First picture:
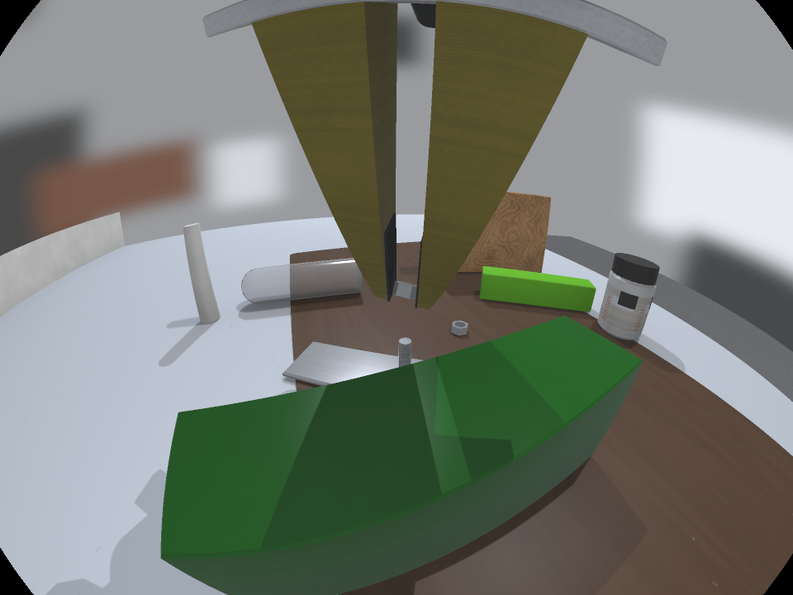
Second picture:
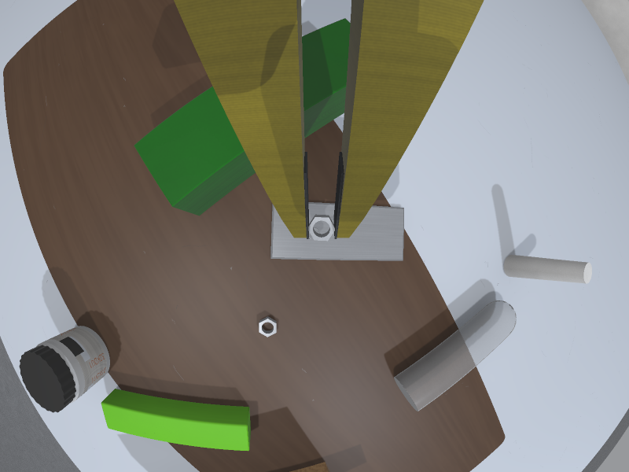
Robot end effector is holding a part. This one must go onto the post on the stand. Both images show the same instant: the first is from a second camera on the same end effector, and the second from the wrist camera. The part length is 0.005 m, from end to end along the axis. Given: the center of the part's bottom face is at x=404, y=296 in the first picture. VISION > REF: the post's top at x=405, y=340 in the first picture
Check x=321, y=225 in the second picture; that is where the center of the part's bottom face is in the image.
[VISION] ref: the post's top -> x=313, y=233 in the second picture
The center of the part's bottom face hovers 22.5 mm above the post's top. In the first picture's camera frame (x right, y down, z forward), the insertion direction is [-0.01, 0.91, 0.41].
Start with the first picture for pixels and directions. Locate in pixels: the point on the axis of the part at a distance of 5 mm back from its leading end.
x=407, y=284
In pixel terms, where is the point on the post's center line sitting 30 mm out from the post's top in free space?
x=406, y=276
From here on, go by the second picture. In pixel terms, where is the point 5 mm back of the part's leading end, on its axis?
x=321, y=229
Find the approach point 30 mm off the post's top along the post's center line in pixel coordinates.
x=324, y=231
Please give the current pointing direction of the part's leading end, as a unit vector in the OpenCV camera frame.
[0.03, -0.28, 0.96]
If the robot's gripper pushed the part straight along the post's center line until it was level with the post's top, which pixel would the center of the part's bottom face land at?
x=313, y=228
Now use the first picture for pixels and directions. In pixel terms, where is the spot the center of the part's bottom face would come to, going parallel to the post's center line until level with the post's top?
x=403, y=343
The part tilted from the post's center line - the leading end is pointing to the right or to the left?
left
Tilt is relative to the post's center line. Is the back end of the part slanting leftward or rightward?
It slants rightward.
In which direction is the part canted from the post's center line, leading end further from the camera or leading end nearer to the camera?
nearer
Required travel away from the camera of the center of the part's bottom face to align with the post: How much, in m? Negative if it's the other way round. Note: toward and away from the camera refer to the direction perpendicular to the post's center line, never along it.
0.0024
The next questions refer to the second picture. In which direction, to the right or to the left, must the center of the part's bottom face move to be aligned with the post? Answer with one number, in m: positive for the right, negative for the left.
0.0000
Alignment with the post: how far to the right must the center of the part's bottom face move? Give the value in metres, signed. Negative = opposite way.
0.0000
